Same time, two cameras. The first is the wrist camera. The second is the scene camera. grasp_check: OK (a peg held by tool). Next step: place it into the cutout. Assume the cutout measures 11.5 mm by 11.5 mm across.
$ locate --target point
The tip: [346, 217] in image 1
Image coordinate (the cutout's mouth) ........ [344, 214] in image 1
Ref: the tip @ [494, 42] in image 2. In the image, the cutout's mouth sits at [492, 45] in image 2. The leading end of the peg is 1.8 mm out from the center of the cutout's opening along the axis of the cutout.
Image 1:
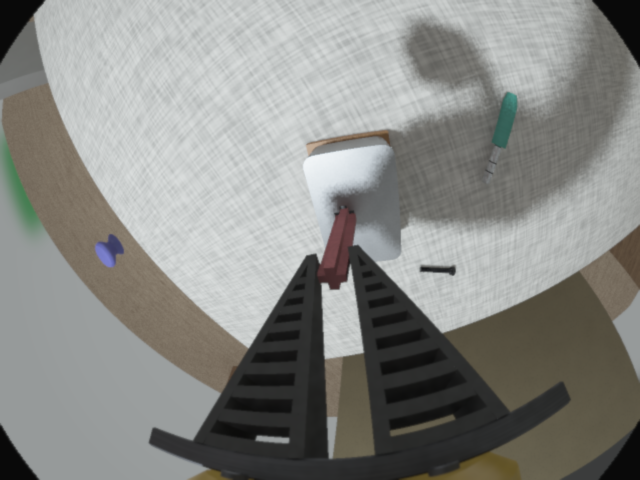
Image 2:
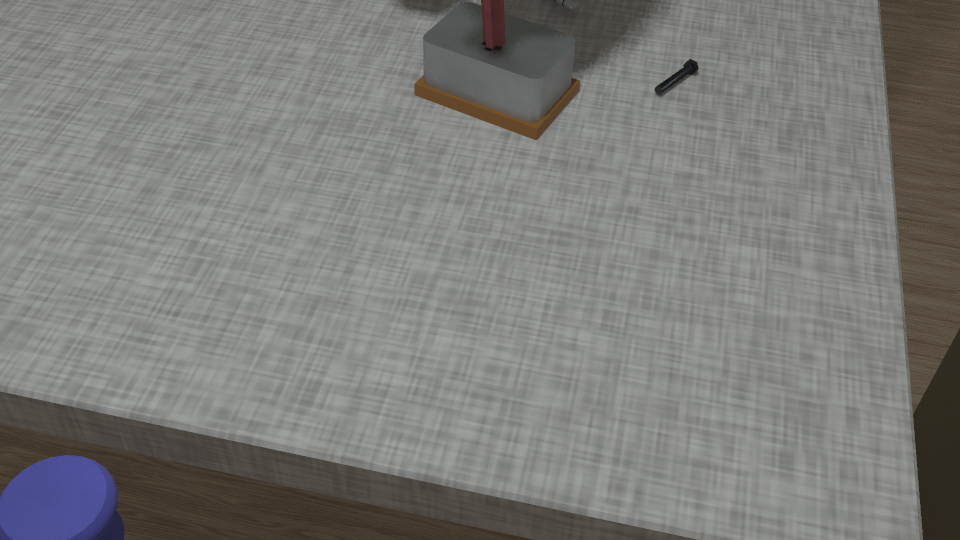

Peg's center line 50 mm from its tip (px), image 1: [332, 277]
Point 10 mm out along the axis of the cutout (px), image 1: [343, 223]
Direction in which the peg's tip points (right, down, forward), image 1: [0.20, -0.55, 0.81]
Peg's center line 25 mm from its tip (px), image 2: [492, 2]
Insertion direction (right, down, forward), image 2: [-0.03, 0.70, 0.72]
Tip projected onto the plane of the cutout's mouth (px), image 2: [494, 45]
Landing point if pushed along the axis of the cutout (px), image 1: [346, 216]
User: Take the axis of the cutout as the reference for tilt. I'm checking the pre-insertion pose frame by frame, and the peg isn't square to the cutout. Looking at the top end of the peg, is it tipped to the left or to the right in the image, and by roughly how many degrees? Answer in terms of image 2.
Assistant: To the left, about 4°
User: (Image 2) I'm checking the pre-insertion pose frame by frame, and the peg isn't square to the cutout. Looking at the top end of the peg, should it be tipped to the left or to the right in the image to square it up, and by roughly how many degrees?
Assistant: To the right, about 4°
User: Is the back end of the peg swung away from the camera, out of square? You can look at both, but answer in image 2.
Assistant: No
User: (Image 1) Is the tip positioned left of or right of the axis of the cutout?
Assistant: Right
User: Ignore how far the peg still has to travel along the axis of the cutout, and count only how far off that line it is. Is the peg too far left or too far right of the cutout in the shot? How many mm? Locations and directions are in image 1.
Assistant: Right, 1.0 mm
